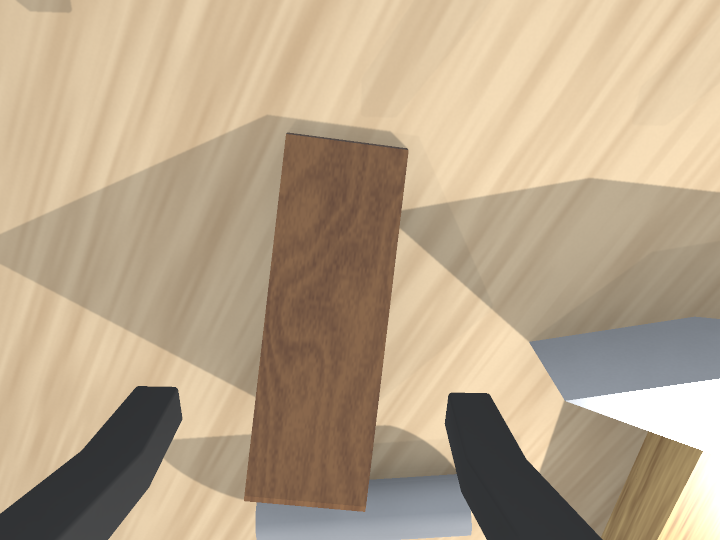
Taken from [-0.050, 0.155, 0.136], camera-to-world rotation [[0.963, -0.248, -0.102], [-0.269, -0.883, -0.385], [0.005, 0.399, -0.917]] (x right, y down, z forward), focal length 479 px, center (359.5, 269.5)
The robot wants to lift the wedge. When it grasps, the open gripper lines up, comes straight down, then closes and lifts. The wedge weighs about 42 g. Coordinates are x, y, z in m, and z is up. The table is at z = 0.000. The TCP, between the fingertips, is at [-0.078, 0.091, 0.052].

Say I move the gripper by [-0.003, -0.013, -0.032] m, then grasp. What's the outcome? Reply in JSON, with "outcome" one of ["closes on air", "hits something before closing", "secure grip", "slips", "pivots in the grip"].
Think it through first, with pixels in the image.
Open fingertips: [228, 369] and [427, 374]
Their height above the table: 0.020 m
Way in: clear.
The fingers overlap it by 0.011 m from their tips.
Width at the pads: 0.034 m
Once gripped, the pads press on it about 5° from head-on.
Weight: about 42 g
Center of mass: [323, 351], 0.003 m horizontally from the middle of where it's gripped
The pads can hold that.
Answer: {"outcome": "secure grip"}

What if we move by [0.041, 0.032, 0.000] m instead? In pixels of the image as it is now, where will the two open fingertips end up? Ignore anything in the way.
[313, 218] and [627, 226]

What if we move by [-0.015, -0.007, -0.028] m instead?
[174, 367] and [380, 372]

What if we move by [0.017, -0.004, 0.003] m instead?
[255, 409] and [527, 414]
